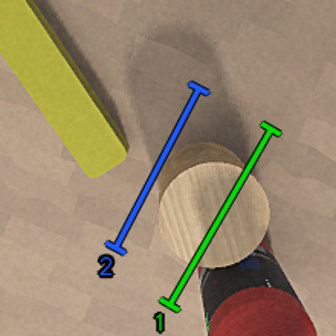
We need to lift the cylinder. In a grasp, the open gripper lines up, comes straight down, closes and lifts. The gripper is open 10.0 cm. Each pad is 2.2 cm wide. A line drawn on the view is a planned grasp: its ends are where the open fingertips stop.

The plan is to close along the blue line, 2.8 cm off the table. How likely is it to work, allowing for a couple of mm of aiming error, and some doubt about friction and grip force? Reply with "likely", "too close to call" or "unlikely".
unlikely
